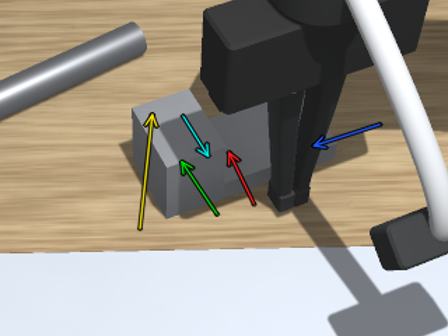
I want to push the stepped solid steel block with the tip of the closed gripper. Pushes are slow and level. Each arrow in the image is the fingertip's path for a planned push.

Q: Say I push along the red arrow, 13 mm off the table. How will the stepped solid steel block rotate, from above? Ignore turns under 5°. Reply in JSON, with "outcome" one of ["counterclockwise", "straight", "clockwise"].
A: {"outcome": "counterclockwise"}
